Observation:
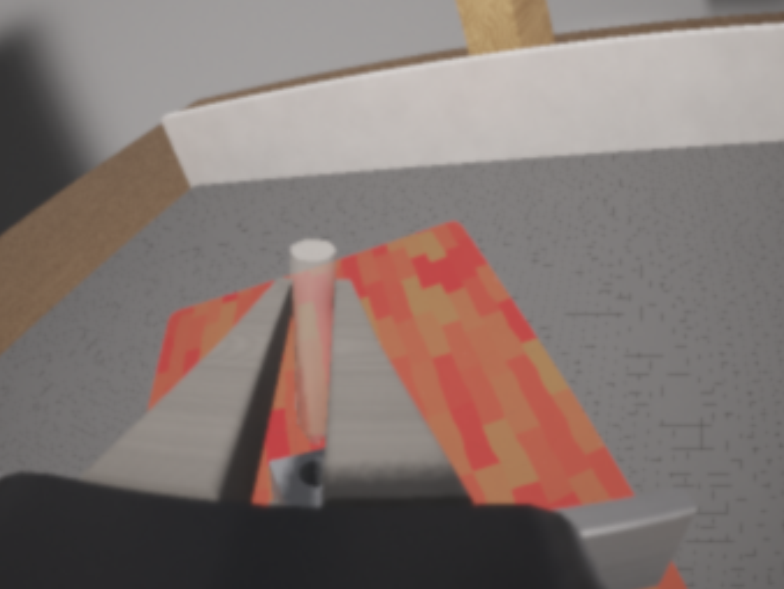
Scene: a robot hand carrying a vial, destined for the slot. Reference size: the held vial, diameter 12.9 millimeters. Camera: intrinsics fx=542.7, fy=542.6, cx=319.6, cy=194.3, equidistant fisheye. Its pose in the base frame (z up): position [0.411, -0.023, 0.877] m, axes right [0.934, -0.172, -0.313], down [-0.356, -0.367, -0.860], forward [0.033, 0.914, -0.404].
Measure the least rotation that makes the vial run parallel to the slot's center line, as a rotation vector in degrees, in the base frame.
[0, 0, 0]
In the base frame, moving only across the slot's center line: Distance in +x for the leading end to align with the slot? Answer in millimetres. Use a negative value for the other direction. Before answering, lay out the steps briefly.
Move right ≈ 0.3 mm, along [0.94, -0.16, -0.31]
Move away from the camera ≈ 8.2 mm, along [0.15, 0.99, -0.05]
x: 0.3 × 0.94 + 8.2 × 0.15 = 1.5 mm
Answer: 1.5
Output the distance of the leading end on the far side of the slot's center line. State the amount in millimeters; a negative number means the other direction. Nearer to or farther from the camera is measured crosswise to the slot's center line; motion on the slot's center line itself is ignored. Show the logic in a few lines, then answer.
Leading end at (315, 441), slot at (316, 473)
Gap along the axis ≈ 29.4 mm
Pushed straight in, it lands at (315, 488)
Its miss has a component of 15.2 px towards the camera
Scale that way ≈ 1.85 px/mm
Offset = 15.2 / 1.85 = 8.2 mm
Answer: -8.2
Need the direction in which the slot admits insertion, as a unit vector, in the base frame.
[-0.31, 0.00, -0.95]
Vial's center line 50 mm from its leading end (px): (313, 335)
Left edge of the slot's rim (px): (298, 473)
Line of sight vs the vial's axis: 42 degrees
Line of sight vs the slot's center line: 39 degrees
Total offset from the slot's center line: 8.2 mm
